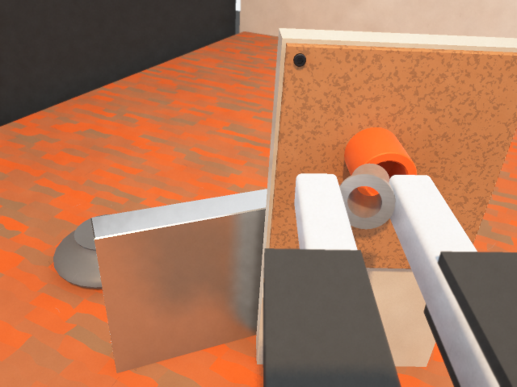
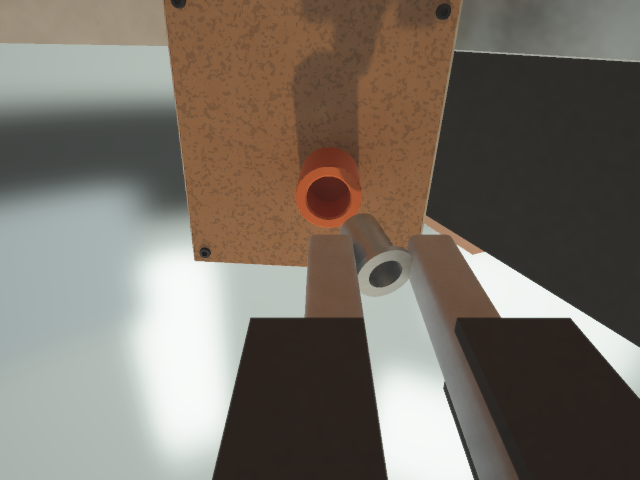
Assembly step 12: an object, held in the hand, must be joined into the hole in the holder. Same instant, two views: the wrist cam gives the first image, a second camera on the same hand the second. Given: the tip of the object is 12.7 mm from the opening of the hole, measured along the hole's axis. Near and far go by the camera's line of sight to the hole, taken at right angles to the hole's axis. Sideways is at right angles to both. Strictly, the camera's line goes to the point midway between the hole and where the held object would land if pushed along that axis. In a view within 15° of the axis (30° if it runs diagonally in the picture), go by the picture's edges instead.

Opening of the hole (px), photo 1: (386, 179)
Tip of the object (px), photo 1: (370, 181)
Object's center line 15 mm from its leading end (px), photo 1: (366, 194)
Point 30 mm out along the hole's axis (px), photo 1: (410, 223)
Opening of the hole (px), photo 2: (328, 198)
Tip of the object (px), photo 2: (358, 230)
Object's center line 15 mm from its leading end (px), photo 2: (375, 258)
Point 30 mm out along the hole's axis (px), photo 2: (326, 235)
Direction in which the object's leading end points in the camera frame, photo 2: [-0.29, -0.61, 0.73]
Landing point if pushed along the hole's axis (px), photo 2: (356, 214)
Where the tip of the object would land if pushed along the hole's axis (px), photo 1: (362, 165)

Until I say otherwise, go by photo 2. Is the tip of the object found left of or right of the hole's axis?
Right

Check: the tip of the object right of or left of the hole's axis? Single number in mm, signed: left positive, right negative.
-10.1

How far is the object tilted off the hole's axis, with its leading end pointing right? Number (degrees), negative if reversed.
-18.4

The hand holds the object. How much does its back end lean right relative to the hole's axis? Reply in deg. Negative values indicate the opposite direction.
18.4

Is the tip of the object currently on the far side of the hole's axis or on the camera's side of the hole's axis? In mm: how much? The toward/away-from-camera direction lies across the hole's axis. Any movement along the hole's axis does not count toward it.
7.1 mm to the far side

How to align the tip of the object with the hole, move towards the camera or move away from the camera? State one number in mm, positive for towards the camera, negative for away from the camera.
7.1

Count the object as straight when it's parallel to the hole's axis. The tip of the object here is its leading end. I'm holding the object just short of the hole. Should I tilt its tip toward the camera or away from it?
Away from the camera.

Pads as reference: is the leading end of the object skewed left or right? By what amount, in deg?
17.1 degrees left
